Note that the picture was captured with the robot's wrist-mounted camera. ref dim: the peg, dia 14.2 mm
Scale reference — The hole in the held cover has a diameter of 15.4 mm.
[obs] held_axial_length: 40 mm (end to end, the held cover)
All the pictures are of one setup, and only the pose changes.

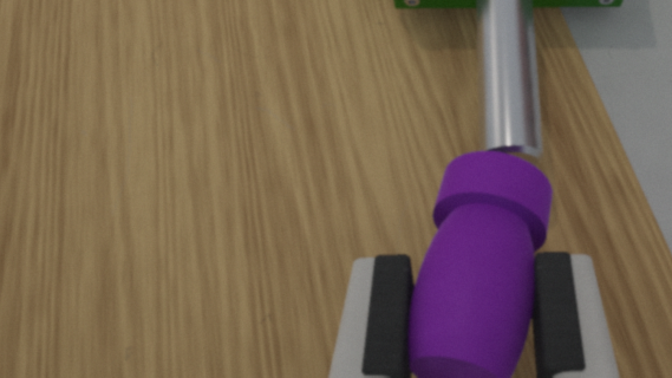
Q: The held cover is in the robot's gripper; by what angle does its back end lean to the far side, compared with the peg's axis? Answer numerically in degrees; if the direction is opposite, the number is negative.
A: -16
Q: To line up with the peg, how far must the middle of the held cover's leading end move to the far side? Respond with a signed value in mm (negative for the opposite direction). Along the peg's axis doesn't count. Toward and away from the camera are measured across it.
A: 0.5
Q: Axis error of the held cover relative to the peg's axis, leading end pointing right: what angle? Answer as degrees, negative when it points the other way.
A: 12
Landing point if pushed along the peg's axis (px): (497, 162)
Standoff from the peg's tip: 5.2 mm

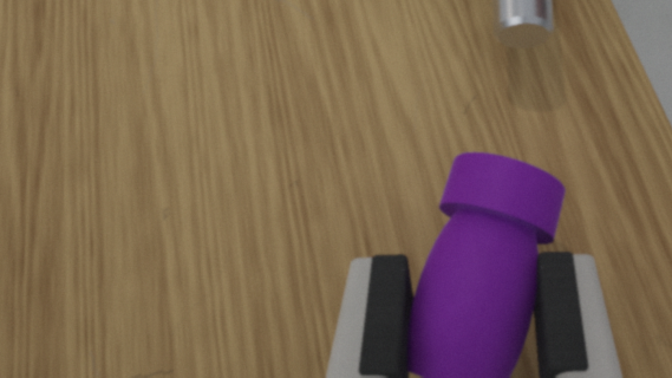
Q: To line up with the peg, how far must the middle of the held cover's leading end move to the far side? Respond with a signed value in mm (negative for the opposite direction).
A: 1.5
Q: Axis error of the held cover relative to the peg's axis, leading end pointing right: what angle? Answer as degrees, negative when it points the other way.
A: 17
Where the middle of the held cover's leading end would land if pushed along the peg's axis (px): (503, 34)
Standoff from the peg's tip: 33.4 mm
